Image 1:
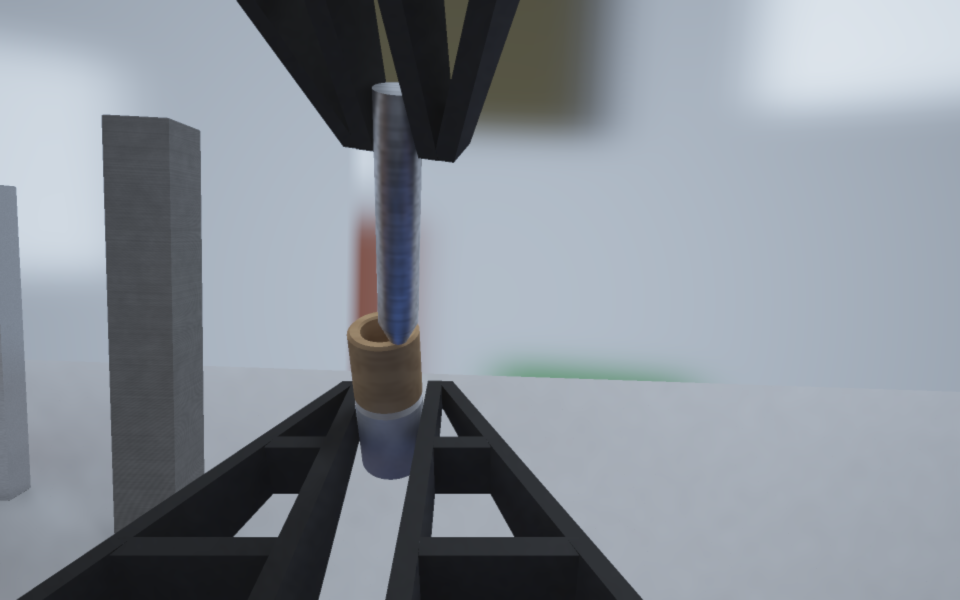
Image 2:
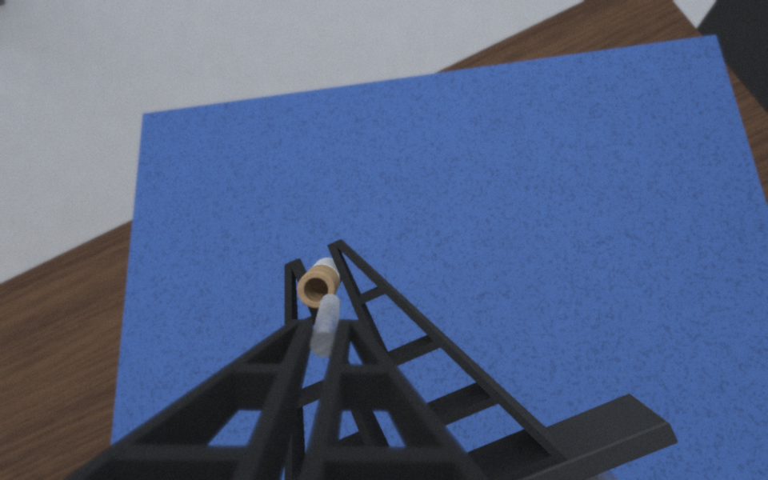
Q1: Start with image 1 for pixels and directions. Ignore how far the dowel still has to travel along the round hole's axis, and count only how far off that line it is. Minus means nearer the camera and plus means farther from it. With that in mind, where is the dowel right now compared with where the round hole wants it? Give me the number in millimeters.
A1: -4.2 mm

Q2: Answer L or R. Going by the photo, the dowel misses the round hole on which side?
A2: R

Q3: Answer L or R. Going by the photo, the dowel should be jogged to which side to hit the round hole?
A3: L

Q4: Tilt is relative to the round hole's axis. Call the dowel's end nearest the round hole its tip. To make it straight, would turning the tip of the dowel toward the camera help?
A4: Yes

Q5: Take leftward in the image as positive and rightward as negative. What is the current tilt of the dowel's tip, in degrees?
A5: 3.0°

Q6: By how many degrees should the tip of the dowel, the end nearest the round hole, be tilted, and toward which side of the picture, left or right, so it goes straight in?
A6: 3.0° to the right

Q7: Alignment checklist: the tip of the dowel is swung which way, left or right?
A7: left
